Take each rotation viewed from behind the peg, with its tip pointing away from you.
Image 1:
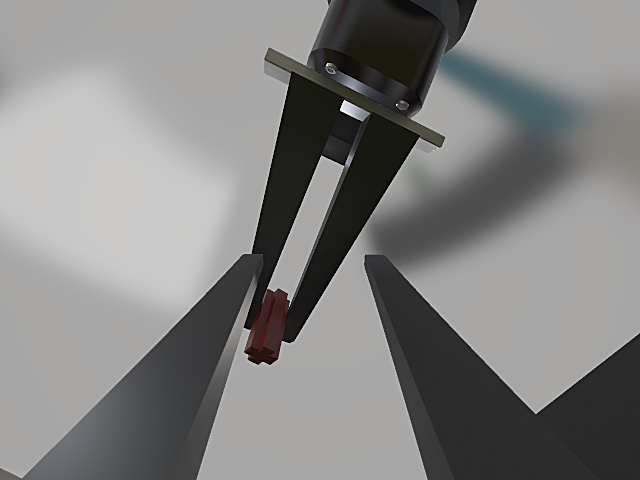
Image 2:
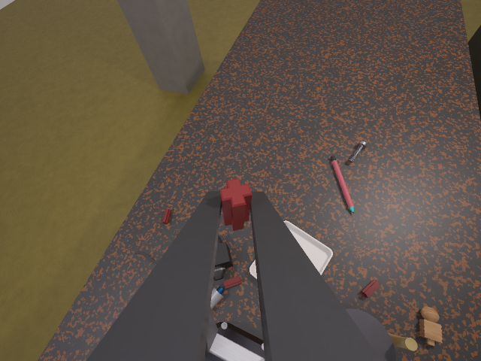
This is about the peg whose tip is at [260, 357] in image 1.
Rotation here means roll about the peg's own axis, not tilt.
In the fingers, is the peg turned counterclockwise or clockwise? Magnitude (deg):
Counterclockwise, 13°
